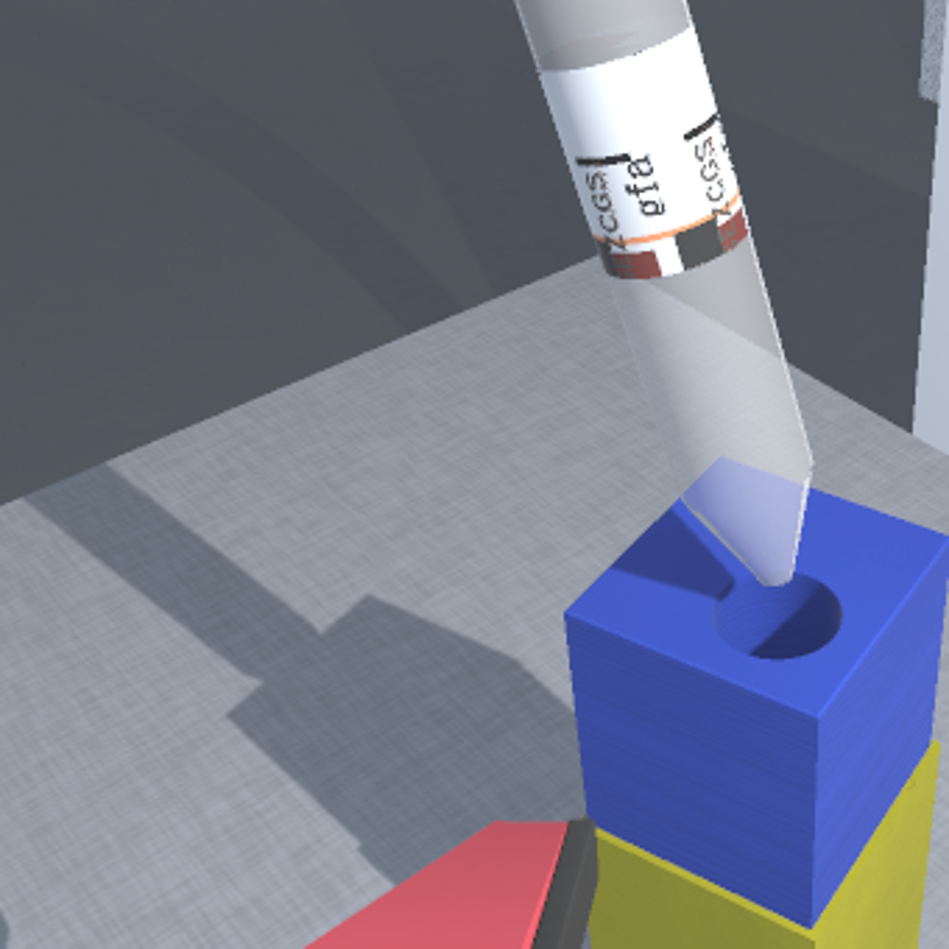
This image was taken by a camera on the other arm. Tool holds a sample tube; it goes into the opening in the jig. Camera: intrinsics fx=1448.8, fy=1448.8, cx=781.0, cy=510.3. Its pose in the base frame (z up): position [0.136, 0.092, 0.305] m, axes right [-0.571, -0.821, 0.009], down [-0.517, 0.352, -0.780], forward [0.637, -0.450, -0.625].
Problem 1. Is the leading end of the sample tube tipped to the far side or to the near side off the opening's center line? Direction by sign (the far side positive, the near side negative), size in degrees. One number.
-8
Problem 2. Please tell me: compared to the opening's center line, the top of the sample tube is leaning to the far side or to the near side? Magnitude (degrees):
8° to the far side
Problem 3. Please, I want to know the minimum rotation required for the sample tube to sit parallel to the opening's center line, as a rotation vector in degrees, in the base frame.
[8, -14, 0]
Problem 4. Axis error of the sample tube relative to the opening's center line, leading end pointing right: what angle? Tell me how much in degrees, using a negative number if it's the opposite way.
+15
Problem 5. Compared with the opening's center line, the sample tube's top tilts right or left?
left
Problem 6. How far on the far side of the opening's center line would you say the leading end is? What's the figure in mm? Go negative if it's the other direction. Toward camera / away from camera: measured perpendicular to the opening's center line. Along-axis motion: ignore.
-2.6
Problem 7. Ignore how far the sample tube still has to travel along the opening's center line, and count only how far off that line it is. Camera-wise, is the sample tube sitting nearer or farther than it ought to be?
nearer
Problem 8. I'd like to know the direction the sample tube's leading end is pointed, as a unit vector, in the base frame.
[-0.25, -0.13, -0.96]
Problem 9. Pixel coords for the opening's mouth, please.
(776, 613)
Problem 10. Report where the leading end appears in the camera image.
(776, 576)
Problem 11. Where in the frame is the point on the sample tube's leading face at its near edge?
(776, 586)
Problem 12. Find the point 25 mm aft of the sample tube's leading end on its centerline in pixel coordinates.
(741, 459)
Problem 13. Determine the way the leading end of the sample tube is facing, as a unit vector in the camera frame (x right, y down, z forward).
[0.24, 0.83, 0.50]
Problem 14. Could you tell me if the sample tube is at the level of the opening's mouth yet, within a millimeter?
no
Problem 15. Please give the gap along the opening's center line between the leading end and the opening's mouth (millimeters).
11.4
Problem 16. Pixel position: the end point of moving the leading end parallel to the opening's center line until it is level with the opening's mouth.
(776, 623)
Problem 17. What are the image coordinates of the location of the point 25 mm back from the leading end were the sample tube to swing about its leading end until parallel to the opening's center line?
(777, 466)
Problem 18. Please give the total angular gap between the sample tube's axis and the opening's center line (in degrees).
16
